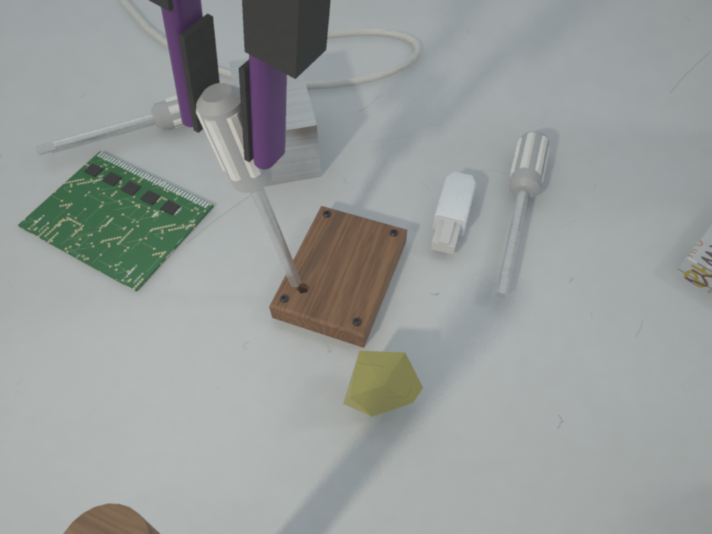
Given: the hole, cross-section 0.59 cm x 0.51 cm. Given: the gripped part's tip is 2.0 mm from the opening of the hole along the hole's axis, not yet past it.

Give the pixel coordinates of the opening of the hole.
[303, 288]
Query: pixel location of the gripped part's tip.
[295, 283]
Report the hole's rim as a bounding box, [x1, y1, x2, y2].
[297, 283, 308, 293]
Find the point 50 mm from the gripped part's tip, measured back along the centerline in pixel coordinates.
[266, 212]
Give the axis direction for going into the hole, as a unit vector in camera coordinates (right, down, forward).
[0.02, 0.55, 0.83]
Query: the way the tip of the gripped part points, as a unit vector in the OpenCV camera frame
[0.16, 0.59, 0.79]
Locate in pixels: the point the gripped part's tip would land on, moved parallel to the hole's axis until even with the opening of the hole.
[296, 285]
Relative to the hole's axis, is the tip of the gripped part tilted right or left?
right
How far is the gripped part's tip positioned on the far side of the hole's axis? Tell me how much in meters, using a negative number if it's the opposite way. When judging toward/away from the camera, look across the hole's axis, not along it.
0.002
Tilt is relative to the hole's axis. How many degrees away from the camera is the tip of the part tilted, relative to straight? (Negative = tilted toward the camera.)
-5°
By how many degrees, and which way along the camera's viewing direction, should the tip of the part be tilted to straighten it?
5° away from the camera
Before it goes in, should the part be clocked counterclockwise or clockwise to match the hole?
counterclockwise
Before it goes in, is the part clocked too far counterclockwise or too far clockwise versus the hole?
clockwise
